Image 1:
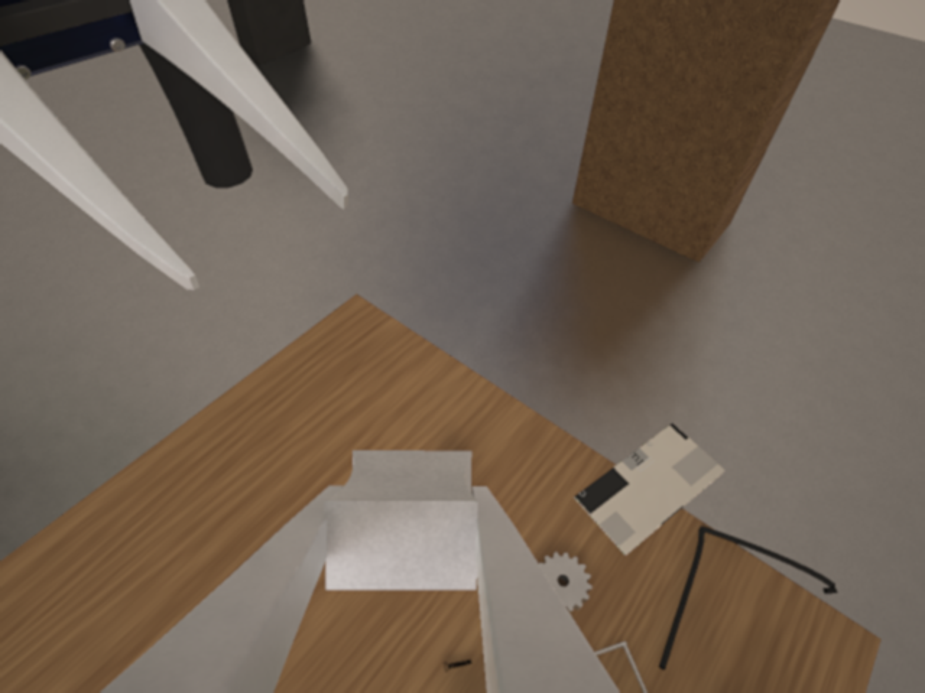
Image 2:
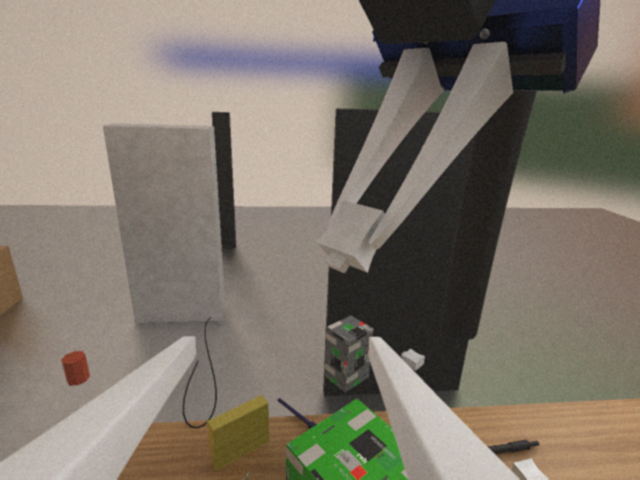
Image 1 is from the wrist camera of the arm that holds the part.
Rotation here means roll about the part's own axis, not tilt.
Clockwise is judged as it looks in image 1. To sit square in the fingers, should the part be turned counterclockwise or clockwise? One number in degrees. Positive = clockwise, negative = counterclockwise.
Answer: 0
